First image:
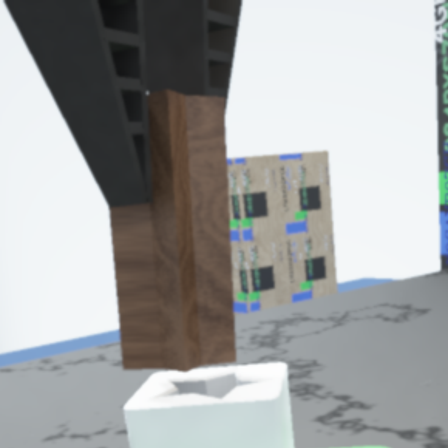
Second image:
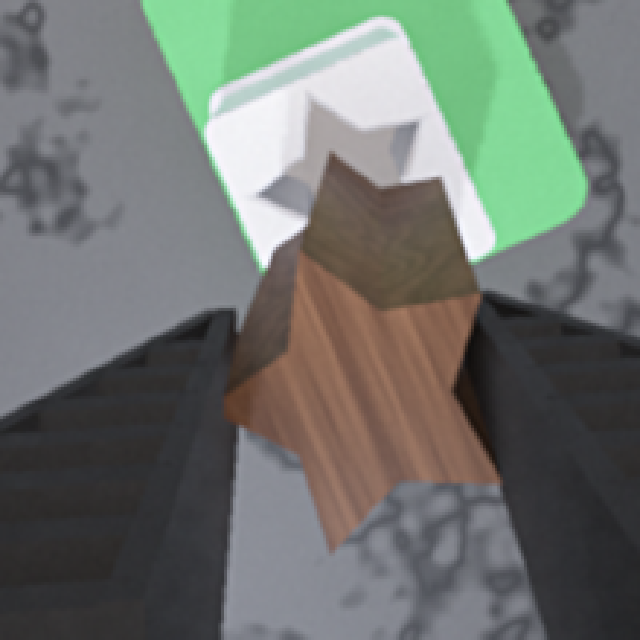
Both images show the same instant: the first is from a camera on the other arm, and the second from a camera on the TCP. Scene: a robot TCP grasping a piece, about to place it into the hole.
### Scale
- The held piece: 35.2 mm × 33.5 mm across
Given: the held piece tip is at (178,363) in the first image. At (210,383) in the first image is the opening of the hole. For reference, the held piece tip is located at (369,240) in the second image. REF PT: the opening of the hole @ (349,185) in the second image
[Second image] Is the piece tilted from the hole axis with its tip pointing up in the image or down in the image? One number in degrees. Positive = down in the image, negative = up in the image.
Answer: 2
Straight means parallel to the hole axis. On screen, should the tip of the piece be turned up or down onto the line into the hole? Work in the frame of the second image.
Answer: up
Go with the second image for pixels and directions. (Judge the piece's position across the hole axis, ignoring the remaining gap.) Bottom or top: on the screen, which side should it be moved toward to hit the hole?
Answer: top
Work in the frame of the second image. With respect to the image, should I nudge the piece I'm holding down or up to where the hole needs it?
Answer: up
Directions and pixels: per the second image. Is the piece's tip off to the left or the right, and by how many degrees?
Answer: The right, 4°
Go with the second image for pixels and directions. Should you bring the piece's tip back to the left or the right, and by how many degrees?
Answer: The left, 4°
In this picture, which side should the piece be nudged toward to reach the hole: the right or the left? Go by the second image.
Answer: It should be nudged toward the left.
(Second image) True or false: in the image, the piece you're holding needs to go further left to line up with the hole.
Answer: True
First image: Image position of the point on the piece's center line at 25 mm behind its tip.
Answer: (172,282)
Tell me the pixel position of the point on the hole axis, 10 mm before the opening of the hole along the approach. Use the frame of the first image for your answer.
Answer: (206,352)
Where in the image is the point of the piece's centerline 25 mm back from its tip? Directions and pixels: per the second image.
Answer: (368,276)
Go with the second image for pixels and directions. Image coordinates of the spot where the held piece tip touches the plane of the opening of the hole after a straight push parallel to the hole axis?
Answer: (367,230)
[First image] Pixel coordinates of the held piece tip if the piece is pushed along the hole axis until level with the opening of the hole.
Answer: (181,385)
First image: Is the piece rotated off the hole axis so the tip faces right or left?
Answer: Left
